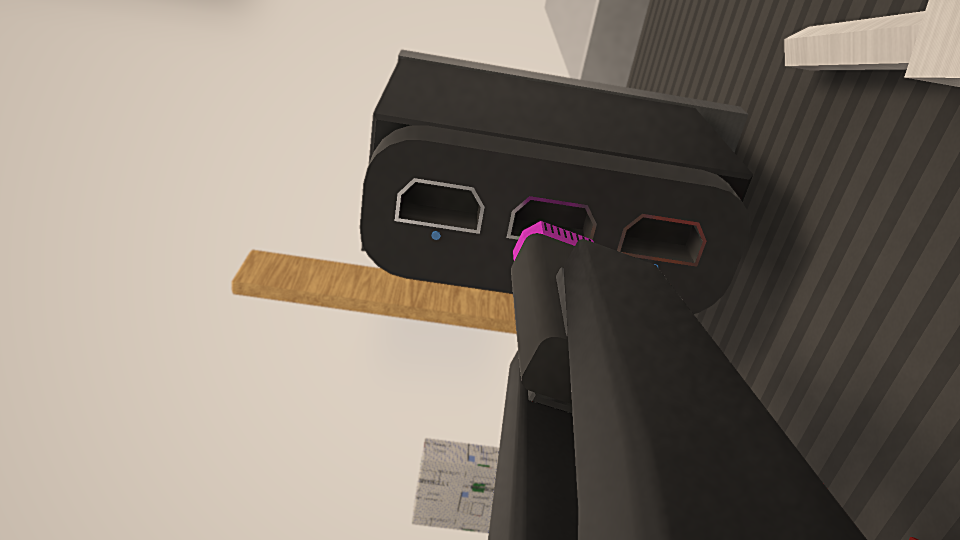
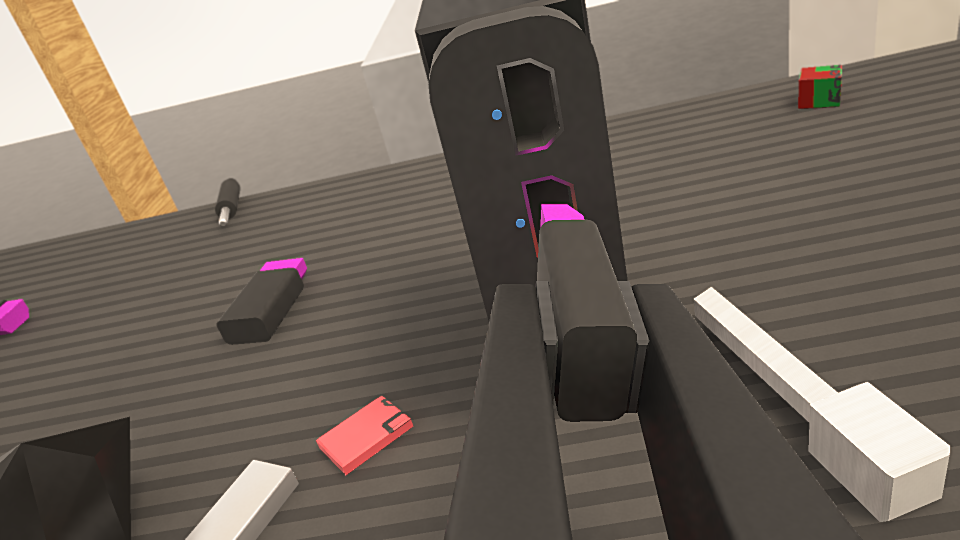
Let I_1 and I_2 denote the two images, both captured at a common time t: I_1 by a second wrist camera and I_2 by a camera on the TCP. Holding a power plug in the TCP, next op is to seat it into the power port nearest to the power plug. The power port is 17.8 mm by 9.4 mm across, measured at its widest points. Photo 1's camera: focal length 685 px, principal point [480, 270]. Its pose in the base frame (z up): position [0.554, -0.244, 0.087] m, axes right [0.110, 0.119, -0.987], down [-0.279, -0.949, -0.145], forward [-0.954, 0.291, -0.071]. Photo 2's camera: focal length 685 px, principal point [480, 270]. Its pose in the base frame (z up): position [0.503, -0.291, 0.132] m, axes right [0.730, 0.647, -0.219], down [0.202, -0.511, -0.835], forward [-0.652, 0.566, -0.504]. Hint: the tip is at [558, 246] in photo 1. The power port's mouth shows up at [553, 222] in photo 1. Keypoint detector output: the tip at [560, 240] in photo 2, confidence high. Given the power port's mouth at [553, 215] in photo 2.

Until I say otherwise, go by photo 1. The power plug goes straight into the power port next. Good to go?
Not yet. Roll the power plug 13 deg counterclockwise, as seen from its rear end. Then guide it straight in.

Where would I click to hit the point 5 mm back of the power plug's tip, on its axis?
[560, 258]

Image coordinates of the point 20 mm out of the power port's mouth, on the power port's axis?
[561, 267]

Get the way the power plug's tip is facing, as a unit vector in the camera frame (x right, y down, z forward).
[-0.01, -0.51, 0.86]

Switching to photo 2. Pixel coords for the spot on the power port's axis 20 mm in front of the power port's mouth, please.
[565, 260]

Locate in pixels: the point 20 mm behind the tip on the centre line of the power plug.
[574, 293]

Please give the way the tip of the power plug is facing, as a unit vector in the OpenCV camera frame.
[-0.03, -0.53, 0.85]

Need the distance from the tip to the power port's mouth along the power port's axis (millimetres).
11.5

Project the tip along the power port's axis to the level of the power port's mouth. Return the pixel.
[553, 216]

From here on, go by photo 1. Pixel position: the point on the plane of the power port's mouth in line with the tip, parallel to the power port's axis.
[553, 222]

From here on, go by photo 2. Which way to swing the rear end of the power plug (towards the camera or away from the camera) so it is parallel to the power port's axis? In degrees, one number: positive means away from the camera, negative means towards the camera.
-1
